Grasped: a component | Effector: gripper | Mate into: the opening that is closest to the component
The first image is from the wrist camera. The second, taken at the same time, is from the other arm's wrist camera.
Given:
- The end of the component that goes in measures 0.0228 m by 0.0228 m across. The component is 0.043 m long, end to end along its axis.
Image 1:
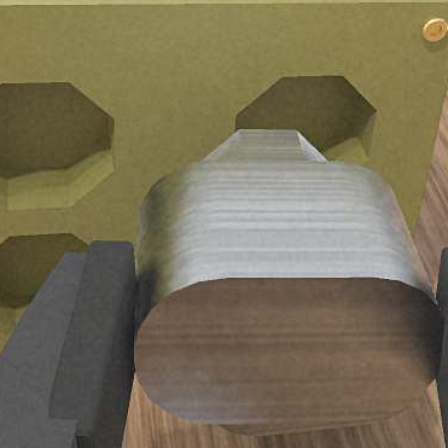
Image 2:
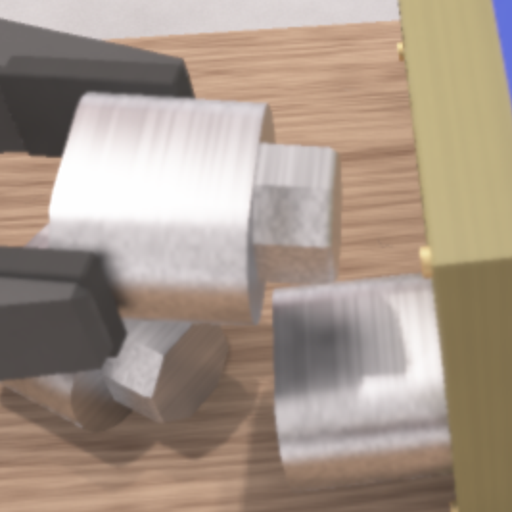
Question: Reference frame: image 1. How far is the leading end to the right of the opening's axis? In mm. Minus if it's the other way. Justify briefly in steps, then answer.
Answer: Leading end at [262, 186], opening at [304, 137]
Gap along the axis ≈ 14.9 mm
Pushed straight in, it lands at [246, 136]
Its miss has a component of 54.1 px left
Scale that way ≈ 5.51 px/mm
Offset = 54.1 / 5.51 = 9.8 mm
=> -9.8
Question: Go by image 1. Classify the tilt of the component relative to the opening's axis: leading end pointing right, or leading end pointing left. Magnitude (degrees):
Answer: 4° right
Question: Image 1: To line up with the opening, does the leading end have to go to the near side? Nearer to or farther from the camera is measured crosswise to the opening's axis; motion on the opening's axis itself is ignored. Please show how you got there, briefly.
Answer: Image 1: leading end at [262, 186], opening at [304, 137]
Image 2: leading end at [337, 217], opening at [429, 258]
Let g be the gap along the axis, d the offset away from image 1's camera, and s the offset to the right in image 1
s ≈ -9.8 mm
In image 1 it looks 4.9 mm out along the axis: 0.61 g + 0.79 d + 0.03 s = 4.9
In image 2 it looks 15.0 mm out along the axis: 1.0 g = 15.0
Solving: g = 15.0 mm, d = -5.0 mm
=> no
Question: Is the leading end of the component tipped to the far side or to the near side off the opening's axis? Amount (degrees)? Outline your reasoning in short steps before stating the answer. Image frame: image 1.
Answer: If it were straight, the component would be seen about 39° from end-on
It's seen about 32° from end-on
Its back end leans 39 - 32 = 7° to the near side, so its leading end points to the far side
=> 7° to the far side
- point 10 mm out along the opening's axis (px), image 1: [317, 169]
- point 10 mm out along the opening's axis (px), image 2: [370, 264]
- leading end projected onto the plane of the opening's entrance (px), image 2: [423, 208]
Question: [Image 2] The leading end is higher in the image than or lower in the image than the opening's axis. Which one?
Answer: higher
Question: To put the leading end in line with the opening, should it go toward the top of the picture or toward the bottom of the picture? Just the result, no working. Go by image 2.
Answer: down
